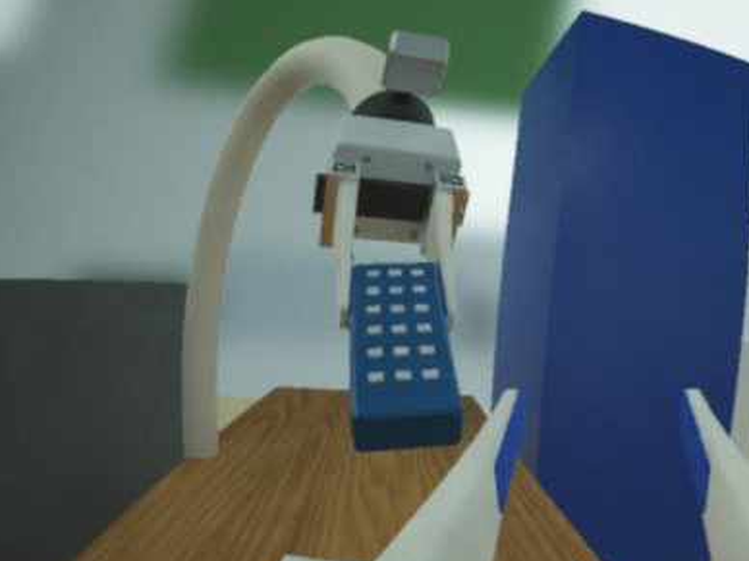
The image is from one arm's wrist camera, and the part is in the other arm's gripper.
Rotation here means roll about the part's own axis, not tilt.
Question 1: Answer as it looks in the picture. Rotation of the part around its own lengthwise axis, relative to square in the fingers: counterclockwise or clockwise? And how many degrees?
Counterclockwise, 7°

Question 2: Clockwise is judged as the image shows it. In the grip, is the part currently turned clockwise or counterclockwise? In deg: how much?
Counterclockwise, 7°
